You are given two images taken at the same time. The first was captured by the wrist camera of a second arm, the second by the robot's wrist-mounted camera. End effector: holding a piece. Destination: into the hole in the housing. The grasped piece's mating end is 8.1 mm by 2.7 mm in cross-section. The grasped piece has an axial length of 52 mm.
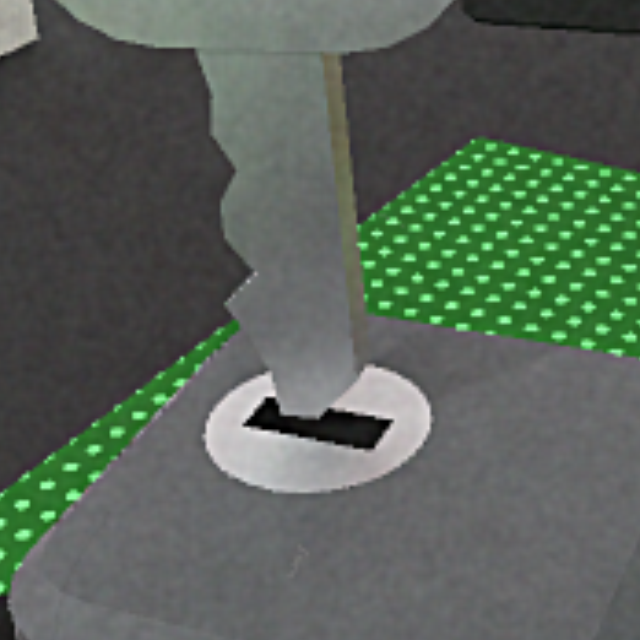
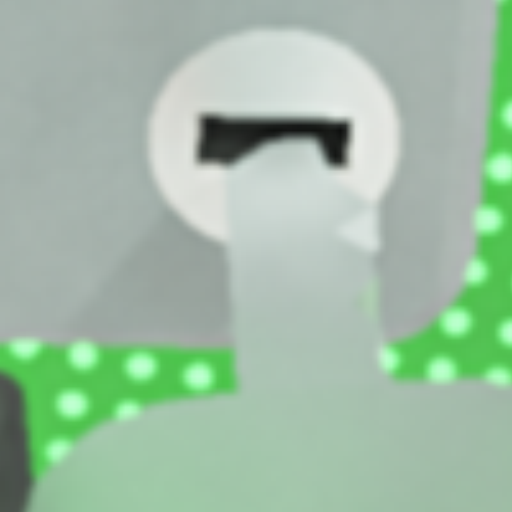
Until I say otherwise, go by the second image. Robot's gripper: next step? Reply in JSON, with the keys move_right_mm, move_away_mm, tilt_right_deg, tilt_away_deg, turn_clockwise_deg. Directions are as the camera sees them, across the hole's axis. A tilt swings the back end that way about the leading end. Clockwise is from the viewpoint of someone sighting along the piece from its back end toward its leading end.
{"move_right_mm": -1.1, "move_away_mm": -1.1, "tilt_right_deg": -1, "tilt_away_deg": -2, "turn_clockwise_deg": 5}
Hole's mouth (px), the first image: [317, 423]
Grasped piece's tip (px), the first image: [307, 405]
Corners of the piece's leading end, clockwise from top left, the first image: [296, 392], [332, 395], [317, 418], [281, 414]
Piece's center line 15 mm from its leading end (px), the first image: [280, 187]
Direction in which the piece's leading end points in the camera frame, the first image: [0.09, 0.88, 0.46]
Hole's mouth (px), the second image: [274, 141]
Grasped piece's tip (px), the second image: [294, 161]
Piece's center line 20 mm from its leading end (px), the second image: [319, 367]
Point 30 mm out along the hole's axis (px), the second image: [293, 456]
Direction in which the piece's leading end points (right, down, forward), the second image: [-0.05, -0.42, 0.91]
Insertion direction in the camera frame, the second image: [-0.02, -0.39, 0.92]
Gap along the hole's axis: 0.5 mm
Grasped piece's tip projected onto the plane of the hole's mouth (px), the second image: [293, 157]
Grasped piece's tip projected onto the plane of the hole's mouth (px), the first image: [307, 411]

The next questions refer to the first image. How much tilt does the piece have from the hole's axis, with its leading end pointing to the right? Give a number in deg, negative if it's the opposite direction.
1
